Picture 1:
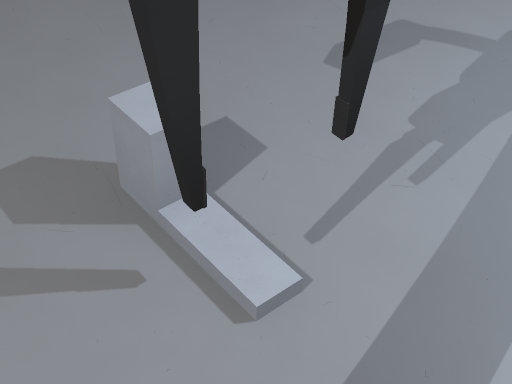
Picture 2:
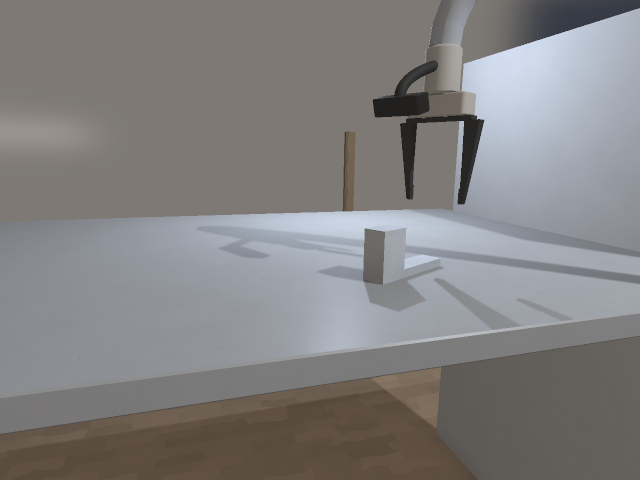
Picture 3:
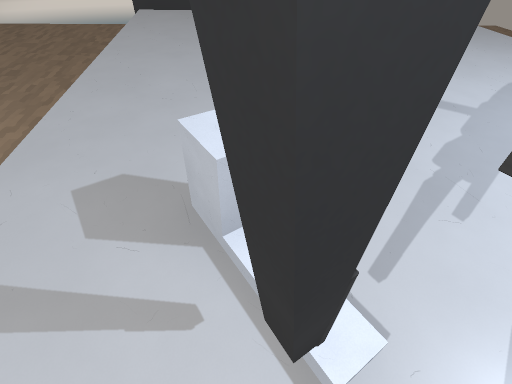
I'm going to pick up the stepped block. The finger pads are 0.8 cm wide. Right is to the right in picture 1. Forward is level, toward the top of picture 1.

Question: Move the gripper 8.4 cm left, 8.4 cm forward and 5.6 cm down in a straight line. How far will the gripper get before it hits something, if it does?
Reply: All the way
